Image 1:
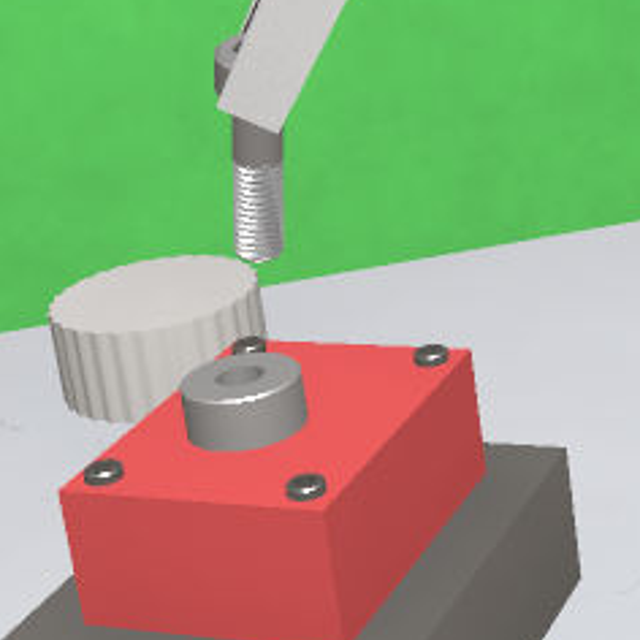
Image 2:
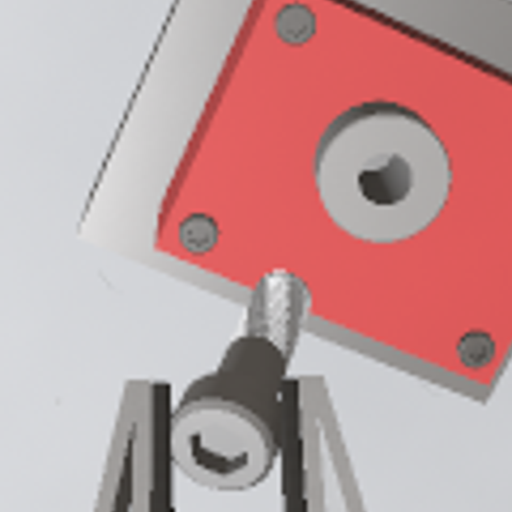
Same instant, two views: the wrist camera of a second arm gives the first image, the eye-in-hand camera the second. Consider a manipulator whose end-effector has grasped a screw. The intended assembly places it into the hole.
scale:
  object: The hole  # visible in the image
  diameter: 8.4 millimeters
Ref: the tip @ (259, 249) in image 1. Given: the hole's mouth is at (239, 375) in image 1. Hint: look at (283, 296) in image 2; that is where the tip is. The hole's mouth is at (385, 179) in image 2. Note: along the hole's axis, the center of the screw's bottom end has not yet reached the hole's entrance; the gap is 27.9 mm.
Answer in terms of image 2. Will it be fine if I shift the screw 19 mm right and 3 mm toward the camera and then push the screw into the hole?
Not yet. Swing the screw's tail end 16° right and 3° toward the camera, pivoting on its tip. Then make that move, and push it straight in.

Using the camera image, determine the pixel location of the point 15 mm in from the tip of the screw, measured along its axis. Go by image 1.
(257, 168)

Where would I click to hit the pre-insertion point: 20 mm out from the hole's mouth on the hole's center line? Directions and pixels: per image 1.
(221, 265)

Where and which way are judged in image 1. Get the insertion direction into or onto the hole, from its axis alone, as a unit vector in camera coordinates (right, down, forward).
[0.11, 0.95, 0.29]

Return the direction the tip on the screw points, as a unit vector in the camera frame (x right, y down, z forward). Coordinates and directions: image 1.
[-0.05, 0.86, 0.51]

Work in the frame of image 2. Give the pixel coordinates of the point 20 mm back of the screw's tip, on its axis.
(250, 374)

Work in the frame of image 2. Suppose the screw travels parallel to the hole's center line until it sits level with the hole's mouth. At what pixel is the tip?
(273, 232)

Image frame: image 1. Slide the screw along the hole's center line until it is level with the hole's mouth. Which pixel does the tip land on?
(284, 411)
